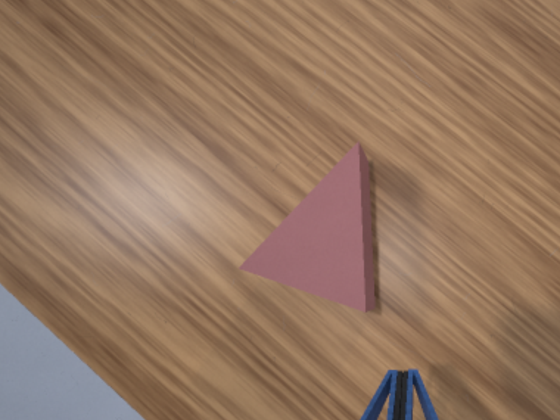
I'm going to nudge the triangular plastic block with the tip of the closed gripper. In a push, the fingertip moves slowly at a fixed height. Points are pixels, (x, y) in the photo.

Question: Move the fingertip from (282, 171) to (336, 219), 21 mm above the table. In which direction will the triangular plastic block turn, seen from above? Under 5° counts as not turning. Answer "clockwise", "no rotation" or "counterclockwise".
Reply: clockwise
